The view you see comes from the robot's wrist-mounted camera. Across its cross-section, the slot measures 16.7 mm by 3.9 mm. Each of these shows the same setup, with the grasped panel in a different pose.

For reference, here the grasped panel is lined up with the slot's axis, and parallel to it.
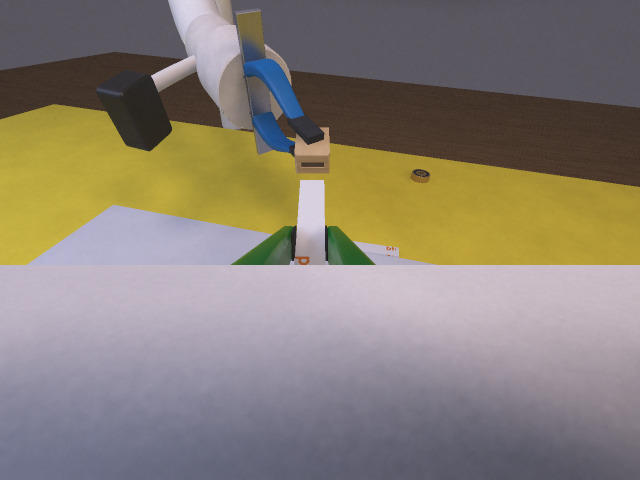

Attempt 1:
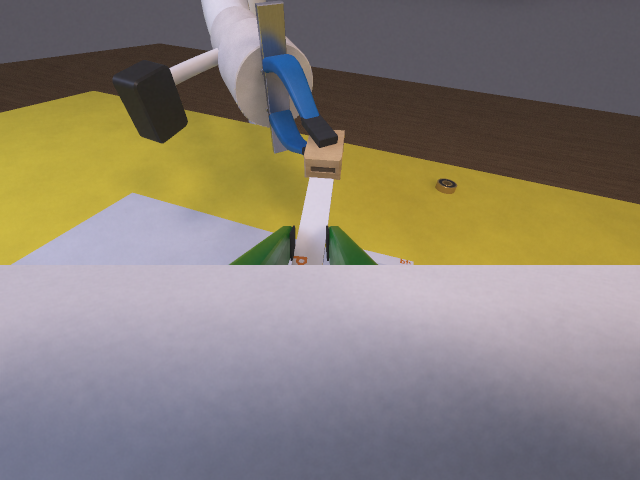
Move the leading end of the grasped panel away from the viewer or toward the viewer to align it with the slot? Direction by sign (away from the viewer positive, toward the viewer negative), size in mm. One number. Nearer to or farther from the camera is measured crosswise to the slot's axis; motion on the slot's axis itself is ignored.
-4

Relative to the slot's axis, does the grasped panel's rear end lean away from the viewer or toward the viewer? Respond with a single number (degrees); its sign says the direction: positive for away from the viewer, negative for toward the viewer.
2.1

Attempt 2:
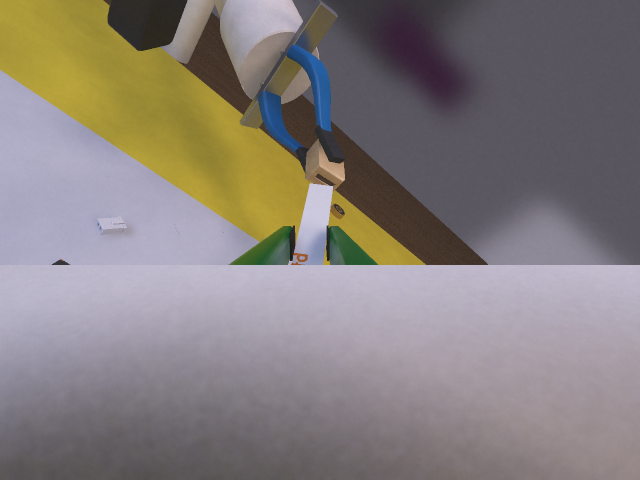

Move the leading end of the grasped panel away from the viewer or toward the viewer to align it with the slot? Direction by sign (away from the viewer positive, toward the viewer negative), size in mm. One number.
10

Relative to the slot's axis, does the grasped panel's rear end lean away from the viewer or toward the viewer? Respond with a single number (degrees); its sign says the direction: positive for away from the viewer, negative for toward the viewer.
-4.7

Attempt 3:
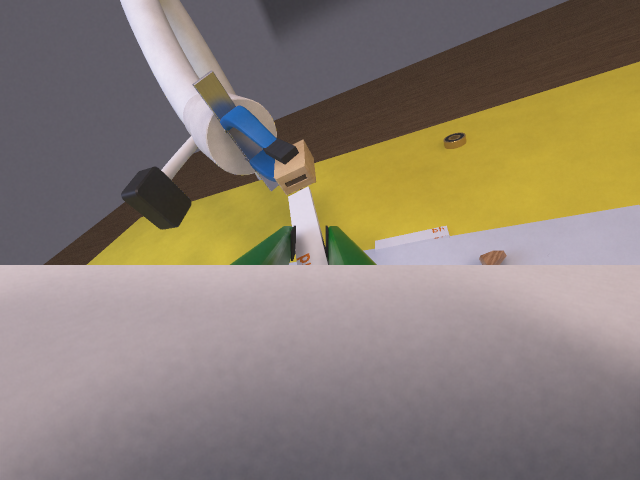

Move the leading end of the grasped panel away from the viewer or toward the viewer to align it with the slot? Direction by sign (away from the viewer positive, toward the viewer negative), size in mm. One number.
-4

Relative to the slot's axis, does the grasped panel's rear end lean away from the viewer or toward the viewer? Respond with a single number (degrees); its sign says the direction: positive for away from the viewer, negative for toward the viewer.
-5.8

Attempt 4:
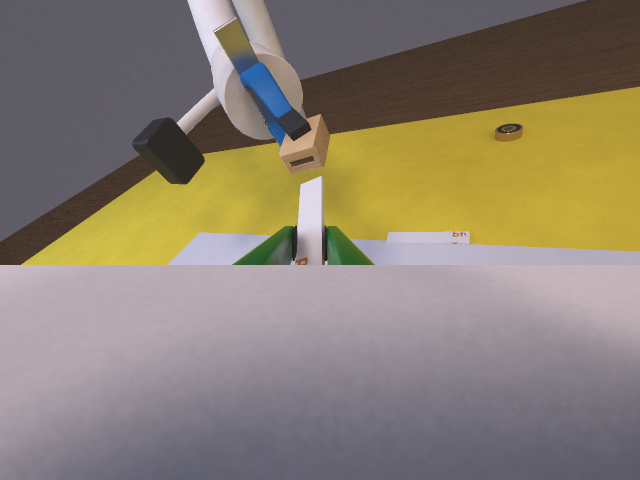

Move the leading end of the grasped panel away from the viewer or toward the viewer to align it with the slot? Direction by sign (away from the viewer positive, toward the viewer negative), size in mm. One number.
-13

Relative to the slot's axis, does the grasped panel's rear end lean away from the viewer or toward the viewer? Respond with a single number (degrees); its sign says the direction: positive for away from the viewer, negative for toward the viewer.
-3.9

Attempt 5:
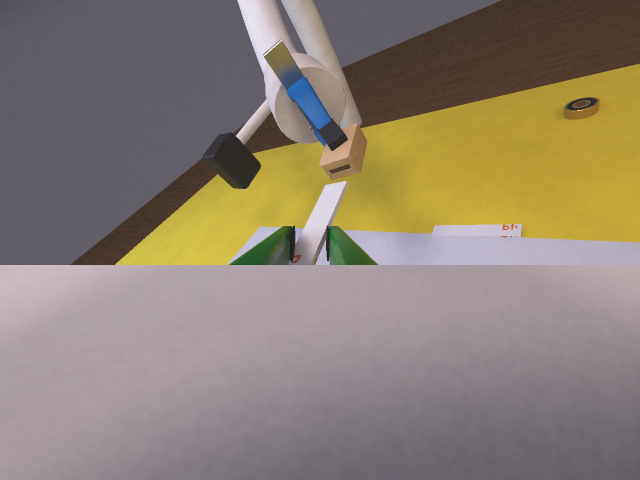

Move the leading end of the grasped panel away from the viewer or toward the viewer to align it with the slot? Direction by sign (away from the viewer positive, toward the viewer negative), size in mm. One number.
3

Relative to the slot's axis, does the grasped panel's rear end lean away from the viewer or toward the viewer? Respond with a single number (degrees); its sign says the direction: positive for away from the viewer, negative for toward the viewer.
-6.4

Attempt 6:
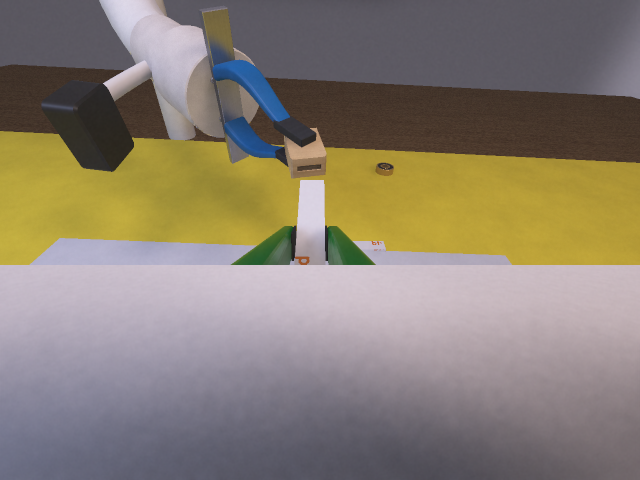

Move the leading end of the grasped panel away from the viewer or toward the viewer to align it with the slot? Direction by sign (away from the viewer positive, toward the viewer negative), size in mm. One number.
-4

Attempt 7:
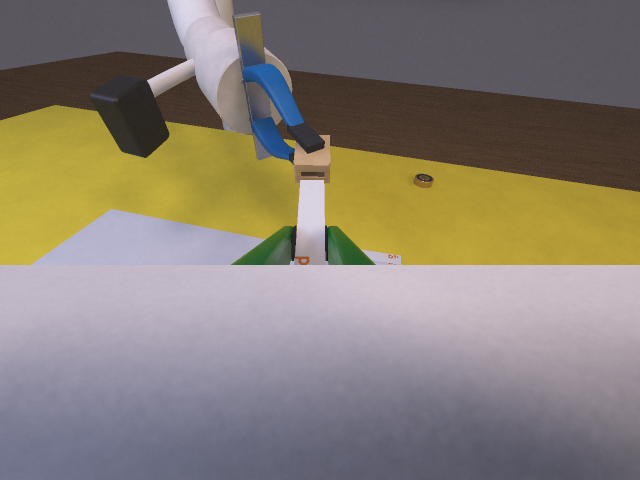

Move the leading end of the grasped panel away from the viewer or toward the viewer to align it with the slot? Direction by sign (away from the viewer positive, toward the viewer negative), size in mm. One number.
0

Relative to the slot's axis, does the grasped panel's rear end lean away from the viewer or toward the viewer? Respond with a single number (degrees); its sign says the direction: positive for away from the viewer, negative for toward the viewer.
0.0
